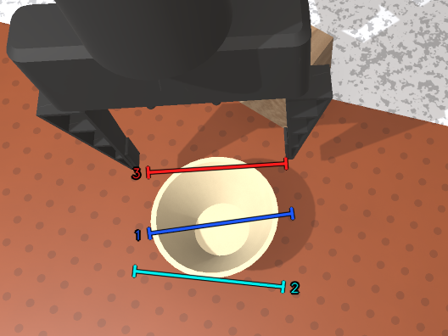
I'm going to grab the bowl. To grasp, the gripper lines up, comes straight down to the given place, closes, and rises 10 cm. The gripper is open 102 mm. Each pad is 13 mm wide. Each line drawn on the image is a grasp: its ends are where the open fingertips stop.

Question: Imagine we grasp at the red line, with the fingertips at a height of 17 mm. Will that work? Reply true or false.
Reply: false
